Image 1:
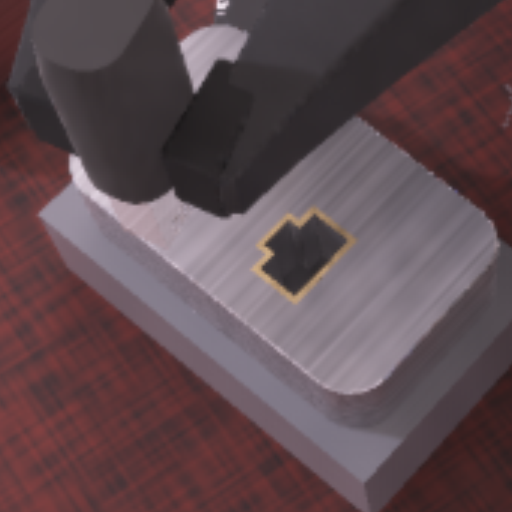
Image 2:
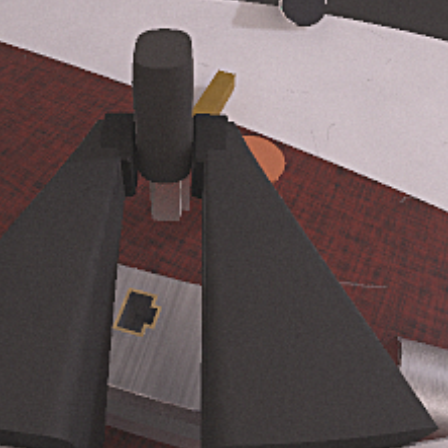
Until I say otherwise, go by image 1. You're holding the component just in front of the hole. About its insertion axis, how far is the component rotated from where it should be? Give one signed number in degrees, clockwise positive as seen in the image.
-15.2°

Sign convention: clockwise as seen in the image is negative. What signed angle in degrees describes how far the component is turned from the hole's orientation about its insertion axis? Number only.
15.2

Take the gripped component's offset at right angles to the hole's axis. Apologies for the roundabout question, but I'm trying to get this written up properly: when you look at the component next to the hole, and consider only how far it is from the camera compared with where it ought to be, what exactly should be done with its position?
Move it farther from the camera

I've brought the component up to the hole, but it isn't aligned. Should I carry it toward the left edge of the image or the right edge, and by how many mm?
The right edge, 16 mm

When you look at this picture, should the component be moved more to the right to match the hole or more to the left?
right
